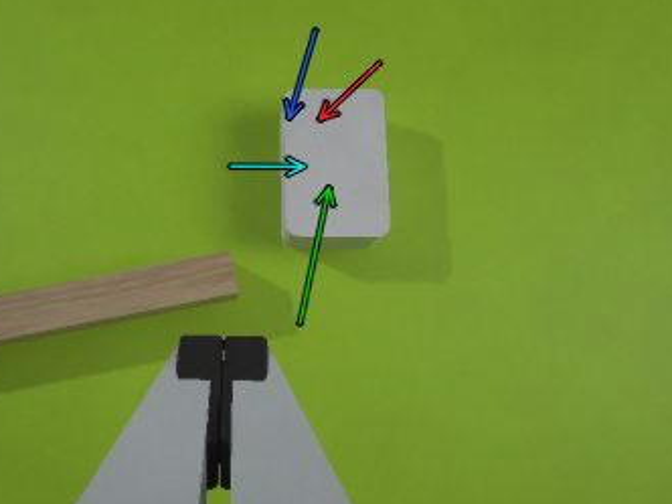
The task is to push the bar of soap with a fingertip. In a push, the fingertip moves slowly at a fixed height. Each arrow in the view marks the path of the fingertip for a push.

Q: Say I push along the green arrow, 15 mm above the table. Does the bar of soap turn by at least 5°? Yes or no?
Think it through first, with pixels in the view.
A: The push goes from (299, 323) to (328, 188).
In the view, it goes mostly up.
The center of mass is at (331, 170).
The push's line passes through the center of mass.
Pushing up, through the center of mass, slides it with almost no turn.
Answer: No
